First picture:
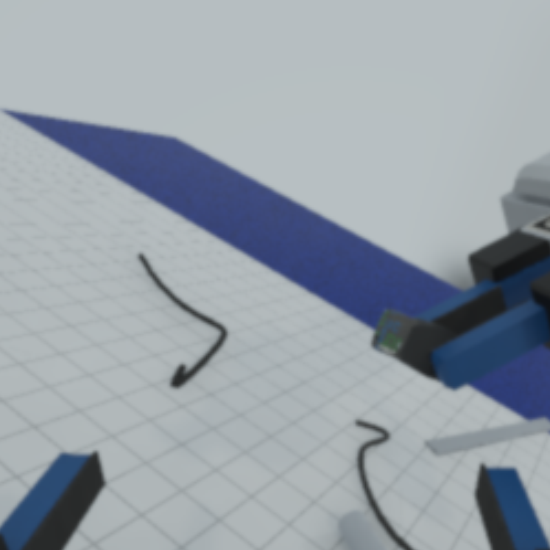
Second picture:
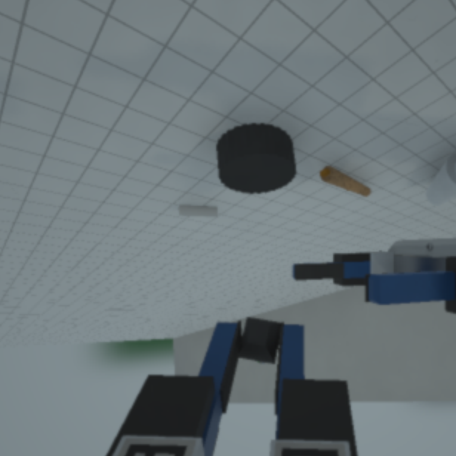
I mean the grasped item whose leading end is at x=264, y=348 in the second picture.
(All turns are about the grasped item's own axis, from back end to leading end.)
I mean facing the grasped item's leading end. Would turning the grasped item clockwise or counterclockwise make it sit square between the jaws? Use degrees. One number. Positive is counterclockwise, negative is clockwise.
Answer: -8

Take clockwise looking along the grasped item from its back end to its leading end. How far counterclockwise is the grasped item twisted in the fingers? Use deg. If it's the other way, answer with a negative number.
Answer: -8

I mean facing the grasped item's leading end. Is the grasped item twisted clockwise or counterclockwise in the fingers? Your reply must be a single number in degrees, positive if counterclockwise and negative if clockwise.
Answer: 8

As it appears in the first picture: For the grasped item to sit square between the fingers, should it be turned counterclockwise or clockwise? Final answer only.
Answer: clockwise
